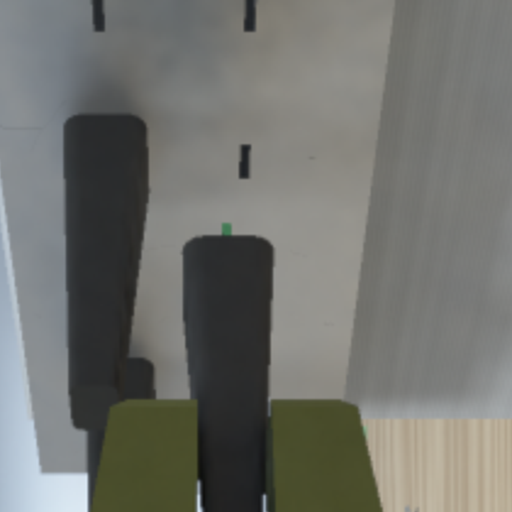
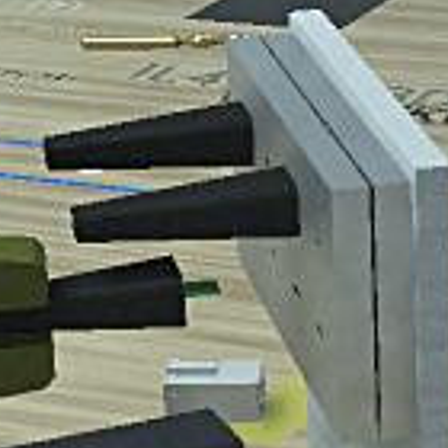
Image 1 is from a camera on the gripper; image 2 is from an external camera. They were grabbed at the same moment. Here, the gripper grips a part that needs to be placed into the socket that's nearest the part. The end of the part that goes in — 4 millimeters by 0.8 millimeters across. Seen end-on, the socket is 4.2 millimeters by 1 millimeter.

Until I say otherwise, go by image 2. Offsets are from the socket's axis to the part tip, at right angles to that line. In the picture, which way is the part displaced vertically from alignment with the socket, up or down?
Up
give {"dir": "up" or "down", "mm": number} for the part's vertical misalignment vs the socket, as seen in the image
{"dir": "up", "mm": 1.6}
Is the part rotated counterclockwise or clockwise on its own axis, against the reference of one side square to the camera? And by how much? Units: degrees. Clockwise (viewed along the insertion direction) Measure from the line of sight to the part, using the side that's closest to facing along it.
Unclear from this view: probably between 27° clockwise and 25° counterclockwise. I'd look again from closer, or from another side.
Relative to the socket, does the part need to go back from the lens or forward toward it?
Back from the lens, 1.2 mm.
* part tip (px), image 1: (226, 239)
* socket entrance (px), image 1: (244, 161)
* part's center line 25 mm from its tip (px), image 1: (232, 462)
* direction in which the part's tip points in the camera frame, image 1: [-0.01, -0.78, 0.62]
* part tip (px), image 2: (218, 286)
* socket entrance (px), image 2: (295, 289)
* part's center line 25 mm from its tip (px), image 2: (38, 306)
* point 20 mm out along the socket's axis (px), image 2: (154, 305)
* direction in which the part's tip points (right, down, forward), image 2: [0.98, -0.13, 0.16]
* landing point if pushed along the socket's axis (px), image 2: (295, 277)
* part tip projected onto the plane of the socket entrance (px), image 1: (224, 157)
